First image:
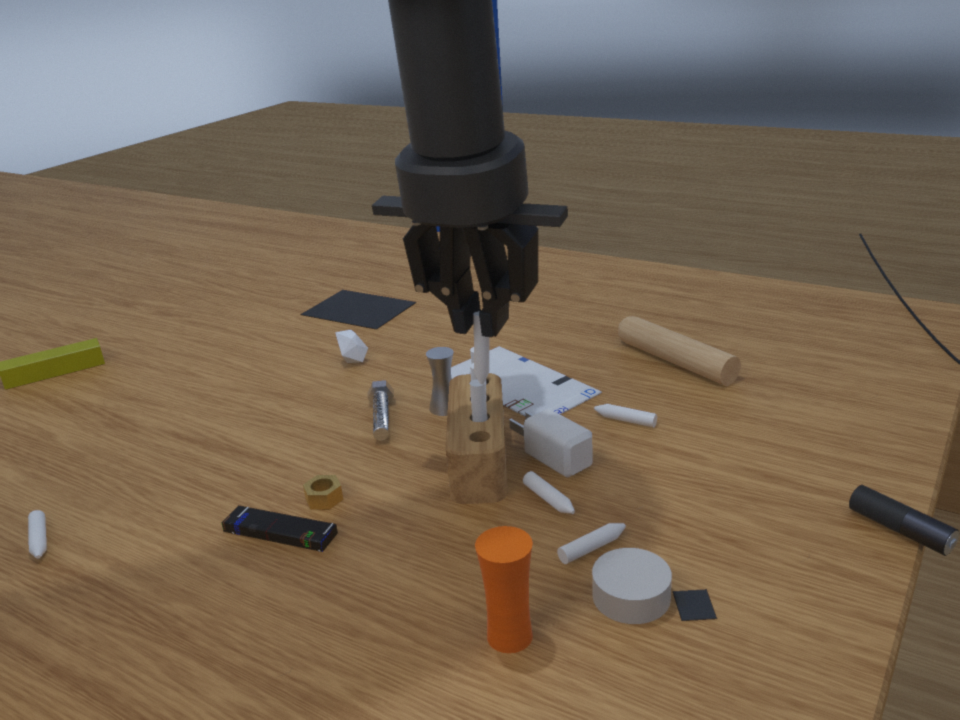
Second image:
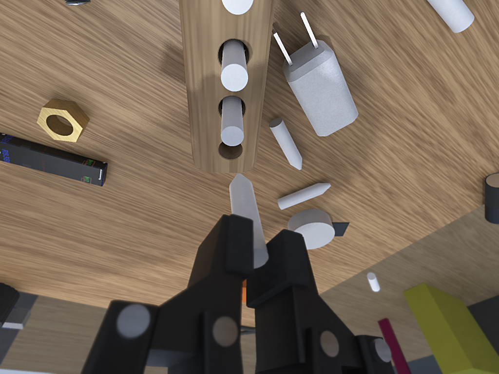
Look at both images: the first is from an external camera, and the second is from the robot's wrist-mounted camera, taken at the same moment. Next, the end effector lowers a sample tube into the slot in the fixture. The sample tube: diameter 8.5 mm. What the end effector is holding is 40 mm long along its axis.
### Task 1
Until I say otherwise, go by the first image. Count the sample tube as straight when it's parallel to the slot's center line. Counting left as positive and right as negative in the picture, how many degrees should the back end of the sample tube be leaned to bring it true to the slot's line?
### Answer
4°
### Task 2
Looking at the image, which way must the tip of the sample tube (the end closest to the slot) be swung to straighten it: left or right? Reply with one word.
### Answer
right
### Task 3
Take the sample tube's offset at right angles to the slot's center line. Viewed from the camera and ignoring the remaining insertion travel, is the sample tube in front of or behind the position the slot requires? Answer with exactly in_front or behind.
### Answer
behind
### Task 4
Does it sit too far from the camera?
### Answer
Yes.
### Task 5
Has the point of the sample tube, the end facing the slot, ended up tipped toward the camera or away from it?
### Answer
Toward the camera
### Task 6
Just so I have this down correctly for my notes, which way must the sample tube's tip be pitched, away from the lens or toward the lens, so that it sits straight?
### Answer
Away
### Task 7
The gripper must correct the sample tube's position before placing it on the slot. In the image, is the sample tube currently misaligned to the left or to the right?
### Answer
To the right
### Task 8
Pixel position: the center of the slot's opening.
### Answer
(479, 436)
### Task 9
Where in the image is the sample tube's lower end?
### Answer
(481, 383)
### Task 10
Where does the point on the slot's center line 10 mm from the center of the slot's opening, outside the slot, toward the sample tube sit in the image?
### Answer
(478, 420)
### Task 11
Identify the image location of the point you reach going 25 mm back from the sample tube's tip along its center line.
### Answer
(481, 340)
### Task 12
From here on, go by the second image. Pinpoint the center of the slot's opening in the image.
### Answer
(230, 150)
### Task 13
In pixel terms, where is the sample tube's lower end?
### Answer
(238, 175)
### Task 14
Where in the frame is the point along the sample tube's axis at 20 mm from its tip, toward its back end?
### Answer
(244, 209)
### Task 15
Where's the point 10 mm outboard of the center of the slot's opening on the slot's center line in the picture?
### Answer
(230, 162)
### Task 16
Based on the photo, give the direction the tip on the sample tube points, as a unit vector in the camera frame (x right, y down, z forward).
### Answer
[-0.12, -0.59, 0.80]
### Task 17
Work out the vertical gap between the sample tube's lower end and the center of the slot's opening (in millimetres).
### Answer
28.4 mm
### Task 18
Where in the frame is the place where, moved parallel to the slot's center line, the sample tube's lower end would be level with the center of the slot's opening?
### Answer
(237, 136)
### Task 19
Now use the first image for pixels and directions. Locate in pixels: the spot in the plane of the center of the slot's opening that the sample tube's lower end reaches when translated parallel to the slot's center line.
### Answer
(485, 428)
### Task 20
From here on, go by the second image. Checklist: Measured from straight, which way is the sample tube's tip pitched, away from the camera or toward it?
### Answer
The tip is pitched 6° away from the camera.
